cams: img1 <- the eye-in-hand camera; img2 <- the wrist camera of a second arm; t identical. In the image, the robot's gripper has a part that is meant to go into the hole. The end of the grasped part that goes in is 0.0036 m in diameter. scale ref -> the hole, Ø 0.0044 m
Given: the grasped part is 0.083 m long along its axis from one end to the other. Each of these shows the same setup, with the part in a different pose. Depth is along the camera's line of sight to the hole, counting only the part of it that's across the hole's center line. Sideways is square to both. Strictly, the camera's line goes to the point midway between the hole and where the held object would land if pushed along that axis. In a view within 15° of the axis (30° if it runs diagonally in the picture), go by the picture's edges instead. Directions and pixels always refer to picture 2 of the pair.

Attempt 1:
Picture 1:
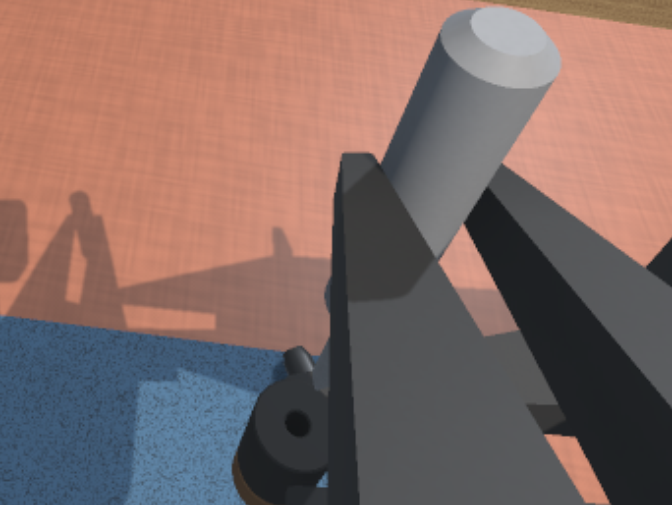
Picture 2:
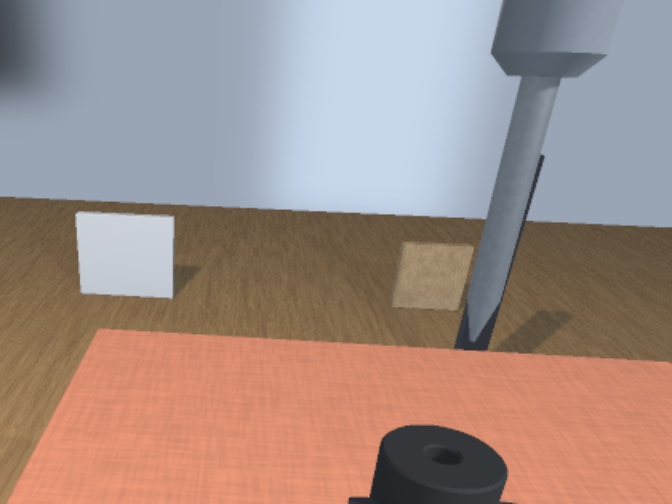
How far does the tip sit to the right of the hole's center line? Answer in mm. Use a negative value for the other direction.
0.0
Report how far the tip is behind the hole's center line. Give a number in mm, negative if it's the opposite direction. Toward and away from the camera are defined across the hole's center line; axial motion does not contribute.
0.0
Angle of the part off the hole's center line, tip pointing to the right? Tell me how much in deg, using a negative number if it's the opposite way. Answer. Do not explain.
0
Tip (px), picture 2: (472, 340)
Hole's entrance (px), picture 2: (442, 454)

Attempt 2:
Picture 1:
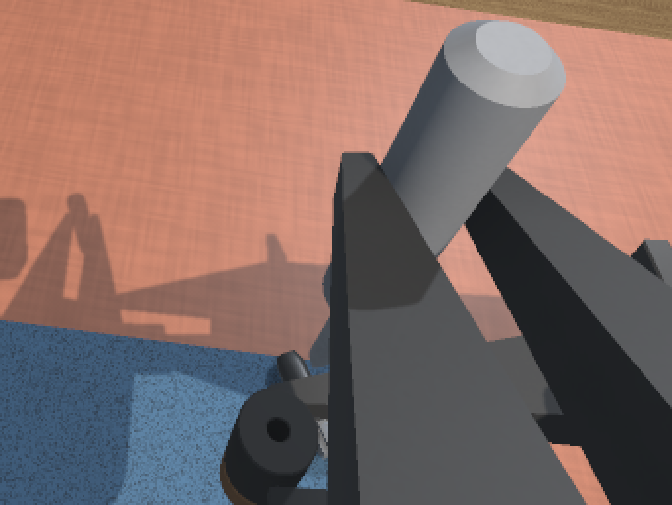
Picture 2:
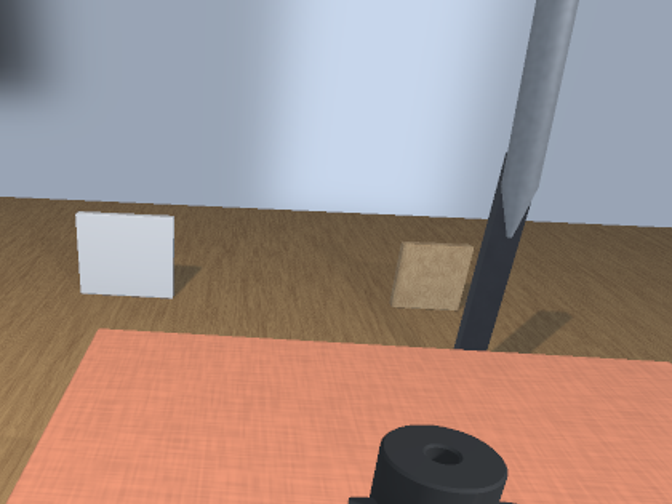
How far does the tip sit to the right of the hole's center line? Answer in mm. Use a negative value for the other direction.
+1.0
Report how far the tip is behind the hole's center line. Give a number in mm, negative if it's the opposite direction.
-0.7
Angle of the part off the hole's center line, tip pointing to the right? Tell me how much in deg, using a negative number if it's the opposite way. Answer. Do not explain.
+3
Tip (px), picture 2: (509, 237)
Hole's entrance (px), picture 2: (442, 454)

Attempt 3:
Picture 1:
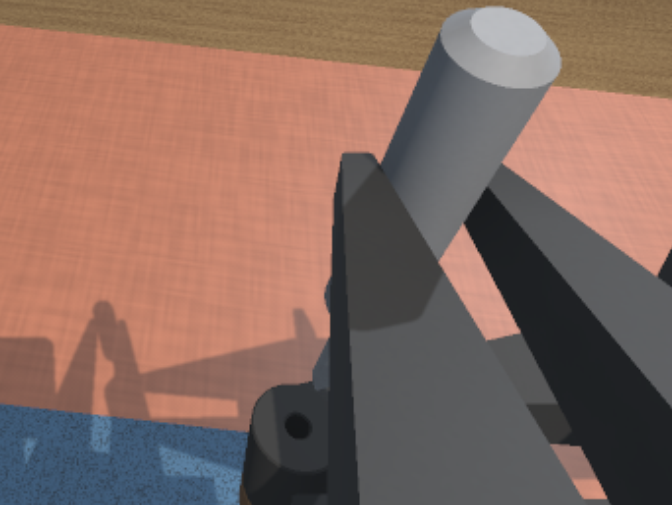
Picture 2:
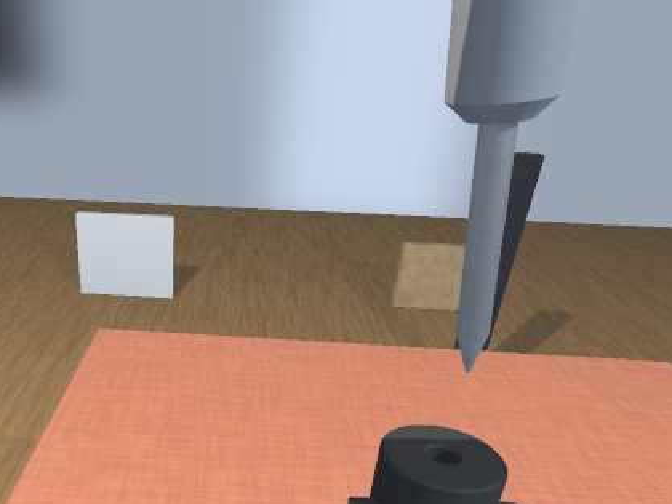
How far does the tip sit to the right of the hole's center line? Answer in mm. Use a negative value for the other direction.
+0.4
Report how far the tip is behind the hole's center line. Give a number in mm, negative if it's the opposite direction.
-1.5
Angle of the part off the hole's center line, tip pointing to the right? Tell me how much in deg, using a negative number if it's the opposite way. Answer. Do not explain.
+6
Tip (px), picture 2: (467, 371)
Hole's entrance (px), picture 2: (442, 454)

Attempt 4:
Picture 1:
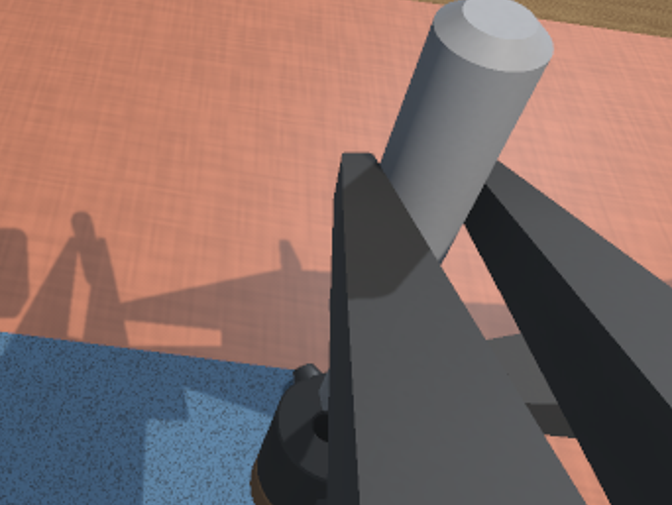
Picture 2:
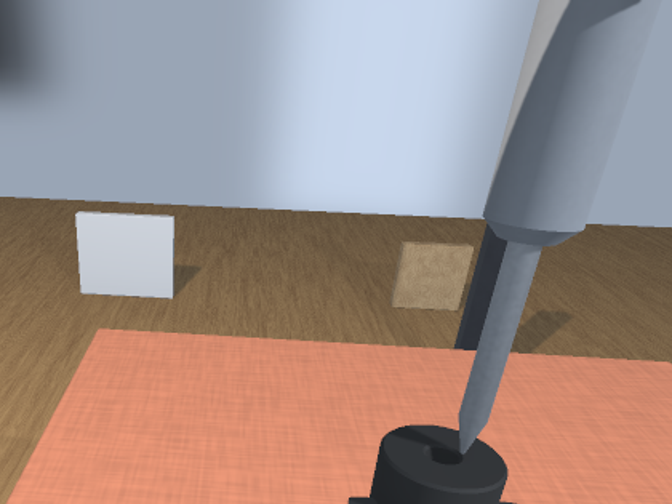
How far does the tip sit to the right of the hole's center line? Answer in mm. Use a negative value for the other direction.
+2.3
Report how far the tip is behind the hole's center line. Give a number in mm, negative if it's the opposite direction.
+1.4
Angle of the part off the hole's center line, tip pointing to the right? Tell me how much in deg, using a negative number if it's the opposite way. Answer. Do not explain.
-1
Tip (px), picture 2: (462, 452)
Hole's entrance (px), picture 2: (442, 454)
